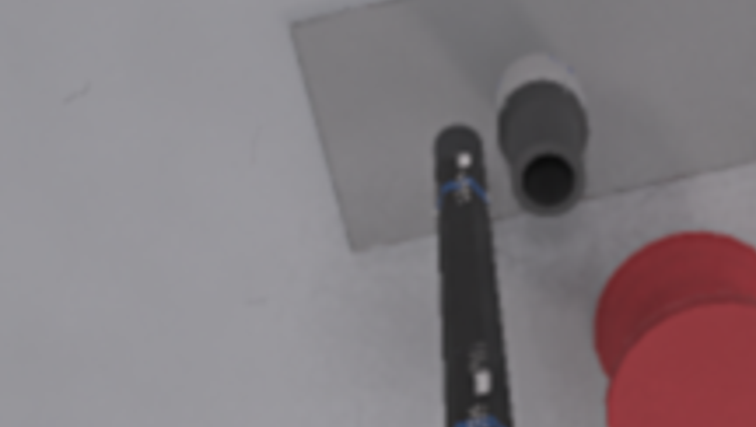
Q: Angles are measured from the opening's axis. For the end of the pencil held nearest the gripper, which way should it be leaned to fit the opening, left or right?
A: left
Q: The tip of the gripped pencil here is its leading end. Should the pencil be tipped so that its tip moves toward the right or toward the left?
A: Its tip should move toward the right.
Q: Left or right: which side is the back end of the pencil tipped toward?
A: Right
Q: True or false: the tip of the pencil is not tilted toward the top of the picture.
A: False
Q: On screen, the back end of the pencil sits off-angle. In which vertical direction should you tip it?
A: Up
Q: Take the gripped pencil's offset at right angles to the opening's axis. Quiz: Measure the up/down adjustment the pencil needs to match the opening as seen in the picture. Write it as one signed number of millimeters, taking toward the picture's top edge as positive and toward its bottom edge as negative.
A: -6 mm
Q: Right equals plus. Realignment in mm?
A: 13 mm
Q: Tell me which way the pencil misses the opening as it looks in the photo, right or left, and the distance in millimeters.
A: Left, 13 millimeters
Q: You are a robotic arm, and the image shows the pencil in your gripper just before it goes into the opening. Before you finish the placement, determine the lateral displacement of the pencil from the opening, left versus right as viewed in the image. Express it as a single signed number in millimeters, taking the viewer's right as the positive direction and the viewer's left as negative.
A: -13 mm
